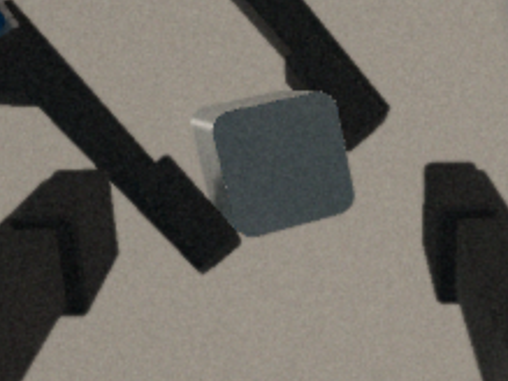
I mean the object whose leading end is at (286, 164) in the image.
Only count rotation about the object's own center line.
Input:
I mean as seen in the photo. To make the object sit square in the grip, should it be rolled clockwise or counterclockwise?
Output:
counterclockwise
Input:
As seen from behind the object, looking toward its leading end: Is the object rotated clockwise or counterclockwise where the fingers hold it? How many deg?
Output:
counterclockwise, 26°
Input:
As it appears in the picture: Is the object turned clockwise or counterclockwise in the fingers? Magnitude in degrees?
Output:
clockwise, 26°
